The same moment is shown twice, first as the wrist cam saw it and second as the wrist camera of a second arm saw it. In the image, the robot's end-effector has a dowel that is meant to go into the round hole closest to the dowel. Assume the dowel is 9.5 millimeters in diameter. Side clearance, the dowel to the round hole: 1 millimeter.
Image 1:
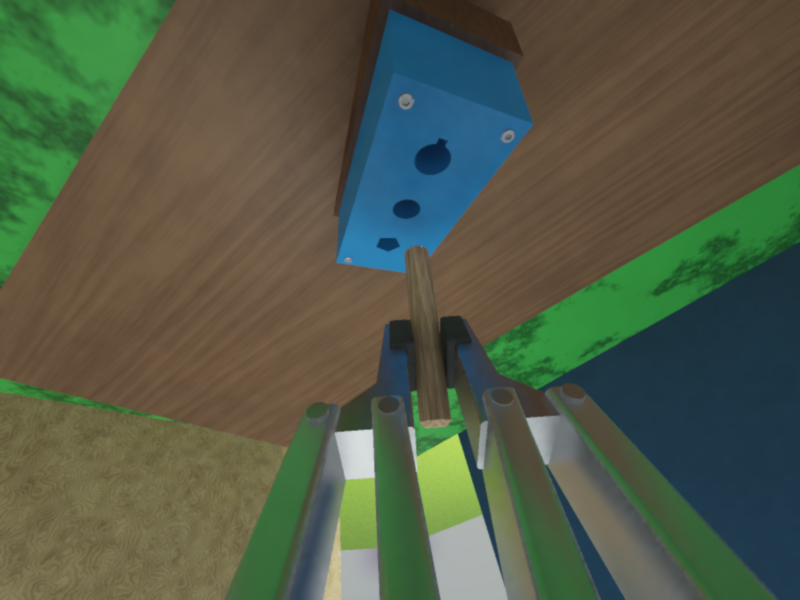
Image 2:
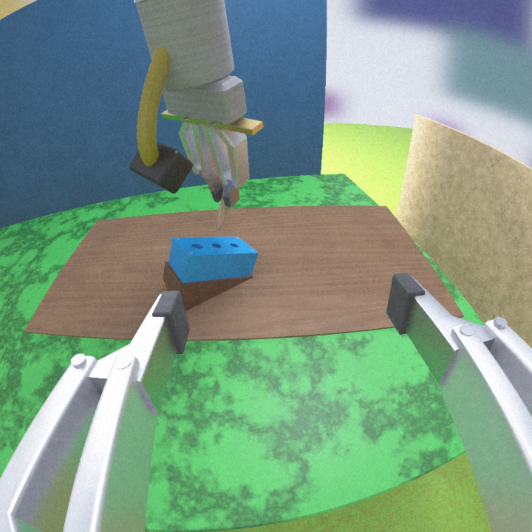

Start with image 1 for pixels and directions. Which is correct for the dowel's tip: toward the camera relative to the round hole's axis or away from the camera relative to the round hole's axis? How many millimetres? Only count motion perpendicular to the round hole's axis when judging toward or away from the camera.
Away, 1.3 mm

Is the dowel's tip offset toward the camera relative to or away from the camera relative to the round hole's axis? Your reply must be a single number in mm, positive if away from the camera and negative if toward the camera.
1.3

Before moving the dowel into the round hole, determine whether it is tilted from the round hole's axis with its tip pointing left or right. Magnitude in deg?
Left, 1.6°

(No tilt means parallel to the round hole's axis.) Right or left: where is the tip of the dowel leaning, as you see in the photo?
left

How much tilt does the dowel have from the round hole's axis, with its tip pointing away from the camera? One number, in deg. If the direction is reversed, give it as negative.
1.9

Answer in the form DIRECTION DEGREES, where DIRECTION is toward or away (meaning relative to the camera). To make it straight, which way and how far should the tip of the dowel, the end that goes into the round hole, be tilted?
toward 1.9

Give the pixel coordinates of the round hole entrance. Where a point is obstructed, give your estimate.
x=406, y=209

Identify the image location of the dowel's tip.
x=416, y=250

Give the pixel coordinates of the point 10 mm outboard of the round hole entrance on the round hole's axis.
x=407, y=228

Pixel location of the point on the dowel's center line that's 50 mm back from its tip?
x=430, y=380

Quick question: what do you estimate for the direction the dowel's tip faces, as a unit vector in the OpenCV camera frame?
[-0.07, -0.89, 0.46]

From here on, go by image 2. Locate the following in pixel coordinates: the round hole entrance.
x=216, y=245

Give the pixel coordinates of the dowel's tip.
x=219, y=229

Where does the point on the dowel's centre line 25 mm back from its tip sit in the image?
x=223, y=208

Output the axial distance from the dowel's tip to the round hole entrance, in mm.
19.7 mm

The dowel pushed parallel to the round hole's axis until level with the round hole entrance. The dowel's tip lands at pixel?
x=215, y=244

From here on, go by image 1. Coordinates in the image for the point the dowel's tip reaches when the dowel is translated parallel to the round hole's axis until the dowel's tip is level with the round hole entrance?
x=413, y=211
